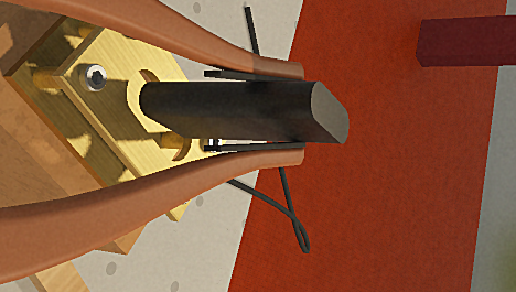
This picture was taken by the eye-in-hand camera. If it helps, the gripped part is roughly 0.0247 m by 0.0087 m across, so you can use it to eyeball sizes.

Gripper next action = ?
Swing the gripped part's tail end 6.2° closer to the camera, pivoting on its tip. Roll it 24.7° clockwise, as seen from its tail end. Shift the gripped part 0.15 cm down in the image and 0.13 cm closer to the camera. Then slide it straight in.

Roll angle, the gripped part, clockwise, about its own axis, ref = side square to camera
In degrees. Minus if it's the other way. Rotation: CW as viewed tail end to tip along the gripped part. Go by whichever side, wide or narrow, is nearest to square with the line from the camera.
19.4

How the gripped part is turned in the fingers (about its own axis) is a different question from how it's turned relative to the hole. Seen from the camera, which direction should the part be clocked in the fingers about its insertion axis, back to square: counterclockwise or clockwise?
counterclockwise

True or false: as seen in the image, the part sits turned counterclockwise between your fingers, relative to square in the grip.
False
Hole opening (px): (161, 117)
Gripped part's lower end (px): (169, 111)
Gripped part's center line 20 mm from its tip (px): (240, 112)
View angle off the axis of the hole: 47.3°
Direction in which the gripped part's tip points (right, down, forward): [-0.94, -0.02, 0.35]
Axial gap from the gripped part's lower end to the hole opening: 0.14 cm
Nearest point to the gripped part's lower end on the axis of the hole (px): (166, 117)
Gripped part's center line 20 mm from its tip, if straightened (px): (235, 112)
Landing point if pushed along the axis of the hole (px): (165, 111)
